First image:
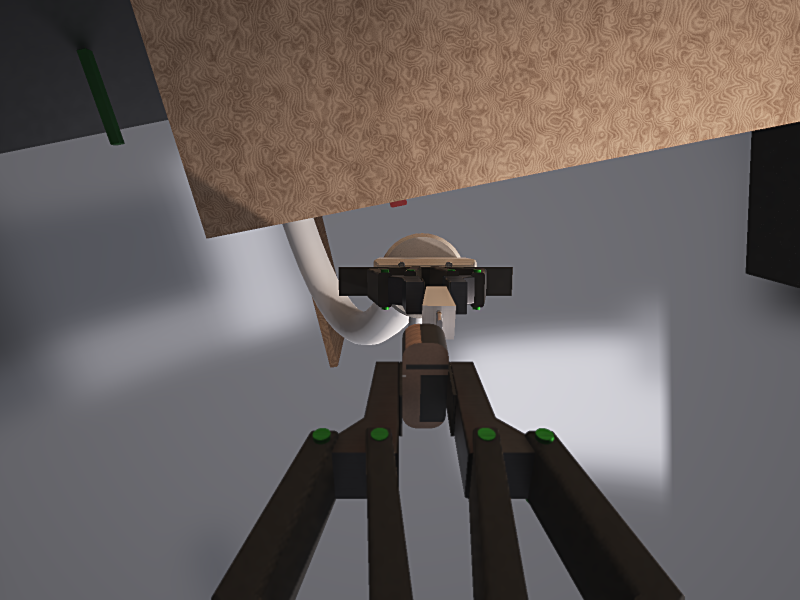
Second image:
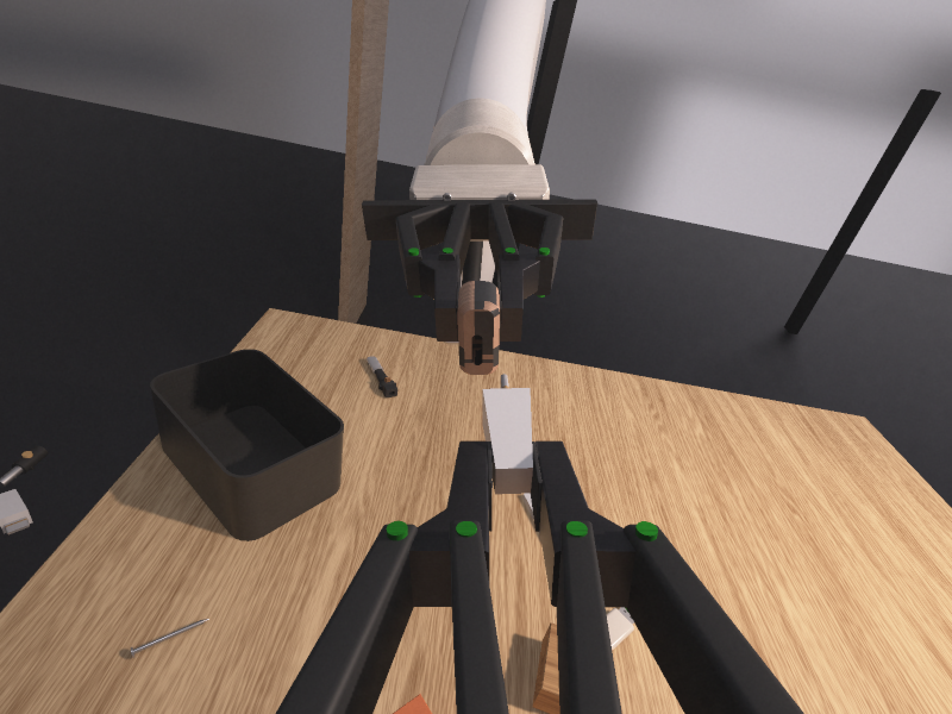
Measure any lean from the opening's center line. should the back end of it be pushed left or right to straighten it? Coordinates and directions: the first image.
left
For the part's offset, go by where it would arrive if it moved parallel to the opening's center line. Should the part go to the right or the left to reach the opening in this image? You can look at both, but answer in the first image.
The left
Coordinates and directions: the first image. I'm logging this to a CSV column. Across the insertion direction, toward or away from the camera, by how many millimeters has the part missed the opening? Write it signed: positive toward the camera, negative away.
-5.2
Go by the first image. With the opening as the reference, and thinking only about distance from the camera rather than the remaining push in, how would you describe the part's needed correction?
Closer to the camera
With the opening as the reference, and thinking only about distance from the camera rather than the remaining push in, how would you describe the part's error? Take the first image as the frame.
Further from the camera than the target
